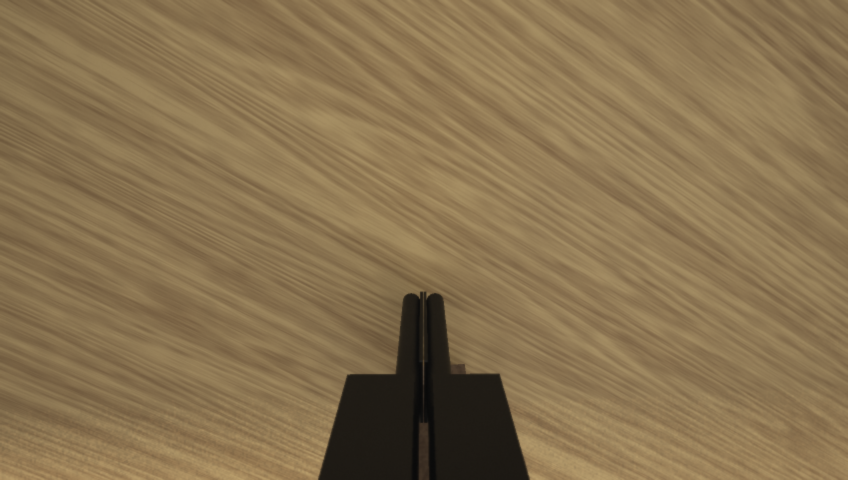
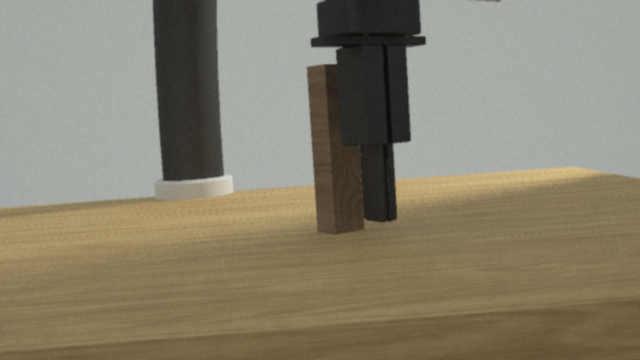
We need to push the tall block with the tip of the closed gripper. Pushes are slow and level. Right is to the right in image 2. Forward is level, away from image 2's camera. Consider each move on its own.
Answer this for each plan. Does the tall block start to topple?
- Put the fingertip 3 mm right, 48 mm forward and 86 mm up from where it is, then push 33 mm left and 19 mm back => Yes
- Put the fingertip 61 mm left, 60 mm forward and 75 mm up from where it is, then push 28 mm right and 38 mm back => Yes
